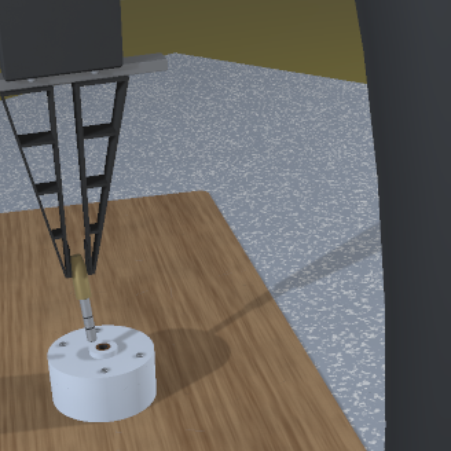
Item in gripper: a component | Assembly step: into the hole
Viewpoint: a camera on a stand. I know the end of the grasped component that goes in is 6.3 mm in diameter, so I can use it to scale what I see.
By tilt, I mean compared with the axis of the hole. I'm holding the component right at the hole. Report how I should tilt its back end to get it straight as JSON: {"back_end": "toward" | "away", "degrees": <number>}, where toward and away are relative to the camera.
{"back_end": "toward", "degrees": 7}
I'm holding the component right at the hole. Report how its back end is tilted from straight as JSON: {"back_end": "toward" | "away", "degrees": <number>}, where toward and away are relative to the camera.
{"back_end": "away", "degrees": 7}
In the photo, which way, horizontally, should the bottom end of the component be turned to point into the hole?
Left
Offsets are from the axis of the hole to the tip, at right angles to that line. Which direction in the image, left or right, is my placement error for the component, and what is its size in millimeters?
Left, 6 mm
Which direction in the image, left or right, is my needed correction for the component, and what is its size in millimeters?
Right, 6 mm
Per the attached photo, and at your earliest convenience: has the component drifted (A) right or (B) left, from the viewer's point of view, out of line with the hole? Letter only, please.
B
